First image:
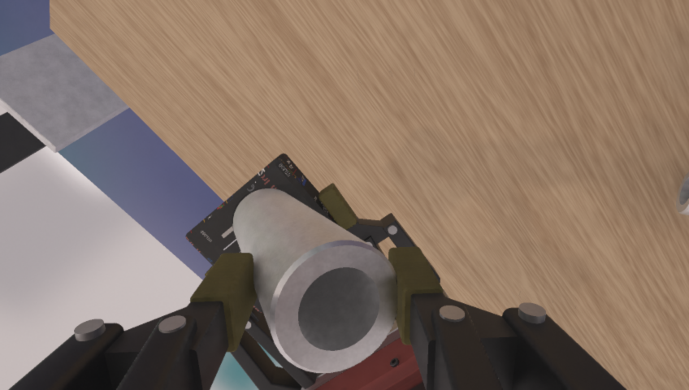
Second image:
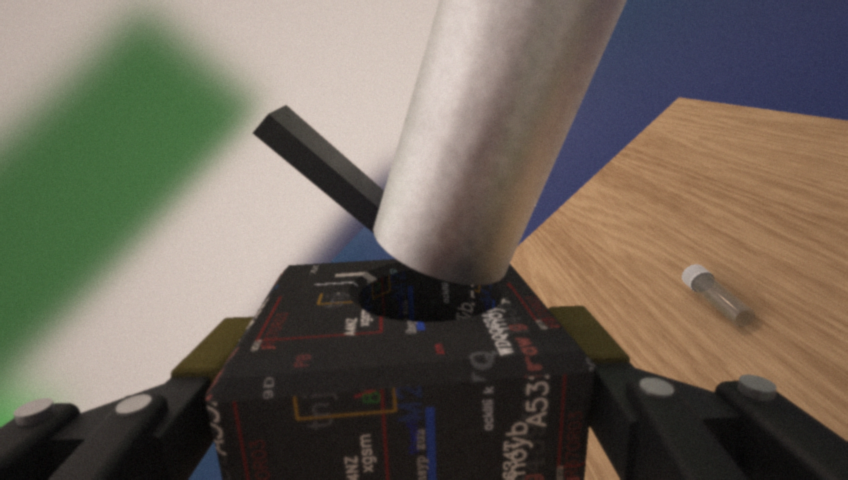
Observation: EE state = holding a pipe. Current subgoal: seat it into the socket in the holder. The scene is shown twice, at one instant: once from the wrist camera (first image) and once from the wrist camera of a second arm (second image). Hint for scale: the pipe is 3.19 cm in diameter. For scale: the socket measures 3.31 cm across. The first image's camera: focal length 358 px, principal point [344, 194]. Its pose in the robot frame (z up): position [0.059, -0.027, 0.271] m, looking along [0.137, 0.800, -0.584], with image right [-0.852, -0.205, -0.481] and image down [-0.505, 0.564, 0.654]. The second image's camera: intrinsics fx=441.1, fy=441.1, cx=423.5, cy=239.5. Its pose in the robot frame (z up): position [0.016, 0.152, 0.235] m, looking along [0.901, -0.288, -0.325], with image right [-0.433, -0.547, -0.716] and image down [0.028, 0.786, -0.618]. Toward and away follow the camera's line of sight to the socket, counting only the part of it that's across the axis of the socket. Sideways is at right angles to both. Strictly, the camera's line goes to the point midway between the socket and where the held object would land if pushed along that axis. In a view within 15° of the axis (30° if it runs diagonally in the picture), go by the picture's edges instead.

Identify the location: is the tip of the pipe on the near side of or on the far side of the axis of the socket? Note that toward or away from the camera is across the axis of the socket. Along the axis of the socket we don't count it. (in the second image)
Far side

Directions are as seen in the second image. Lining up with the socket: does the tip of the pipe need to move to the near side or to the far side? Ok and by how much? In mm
Near side, 3 mm

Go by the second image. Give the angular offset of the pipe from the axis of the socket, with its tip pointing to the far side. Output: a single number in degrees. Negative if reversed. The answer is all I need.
8
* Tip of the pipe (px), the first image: [268, 222]
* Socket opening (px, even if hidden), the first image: [270, 223]
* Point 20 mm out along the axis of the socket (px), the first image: [262, 237]
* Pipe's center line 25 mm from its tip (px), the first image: [279, 235]
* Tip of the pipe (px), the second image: [440, 245]
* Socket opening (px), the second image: [429, 285]
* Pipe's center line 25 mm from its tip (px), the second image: [478, 142]
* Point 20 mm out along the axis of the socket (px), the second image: [427, 199]
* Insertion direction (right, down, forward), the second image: [0.03, 0.96, 0.28]
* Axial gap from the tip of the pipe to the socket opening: 9 mm
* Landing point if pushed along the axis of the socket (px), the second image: [441, 280]
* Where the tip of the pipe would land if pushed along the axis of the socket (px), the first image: [271, 216]
